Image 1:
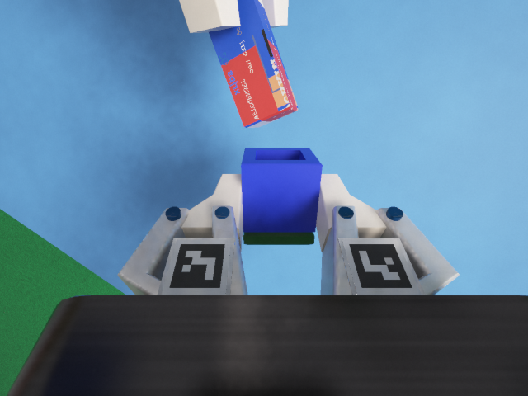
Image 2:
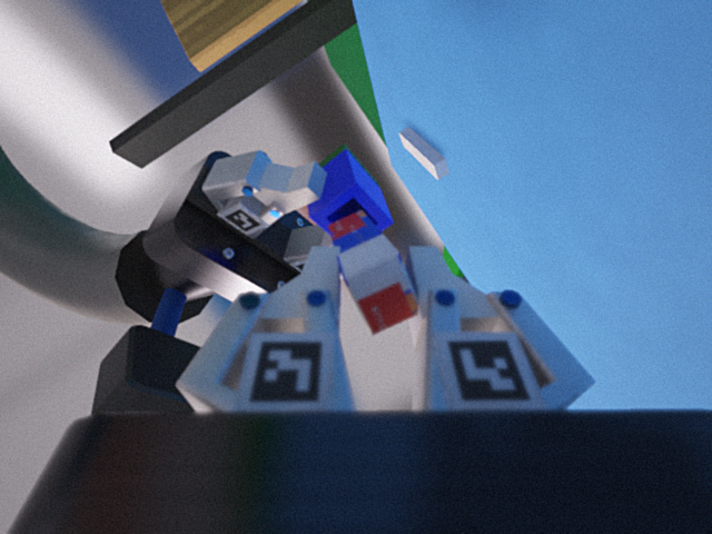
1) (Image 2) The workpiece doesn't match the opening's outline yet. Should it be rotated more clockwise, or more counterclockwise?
It should be rotated more counterclockwise.
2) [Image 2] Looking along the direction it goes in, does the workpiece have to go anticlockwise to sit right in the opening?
Yes
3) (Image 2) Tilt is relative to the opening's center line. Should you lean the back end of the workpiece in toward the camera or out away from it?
away
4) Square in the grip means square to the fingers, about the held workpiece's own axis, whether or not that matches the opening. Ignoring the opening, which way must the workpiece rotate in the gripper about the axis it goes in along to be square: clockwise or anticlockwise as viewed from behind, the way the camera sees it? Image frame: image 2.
clockwise
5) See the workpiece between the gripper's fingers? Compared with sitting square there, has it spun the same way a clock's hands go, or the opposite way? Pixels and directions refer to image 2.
It has spun the opposite way to a clock's hands, by 23°.
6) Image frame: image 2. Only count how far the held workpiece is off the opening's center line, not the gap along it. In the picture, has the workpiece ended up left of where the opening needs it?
Yes
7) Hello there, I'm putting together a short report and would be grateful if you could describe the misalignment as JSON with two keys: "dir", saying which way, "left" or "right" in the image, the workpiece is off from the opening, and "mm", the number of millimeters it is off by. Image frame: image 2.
{"dir": "left", "mm": 1.3}
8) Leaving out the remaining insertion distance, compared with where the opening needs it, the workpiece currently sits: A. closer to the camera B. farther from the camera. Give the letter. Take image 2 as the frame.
A
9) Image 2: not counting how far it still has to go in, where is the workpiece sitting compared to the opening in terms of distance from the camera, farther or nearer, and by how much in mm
nearer, 2.5 mm
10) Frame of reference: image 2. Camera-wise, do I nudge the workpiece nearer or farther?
farther
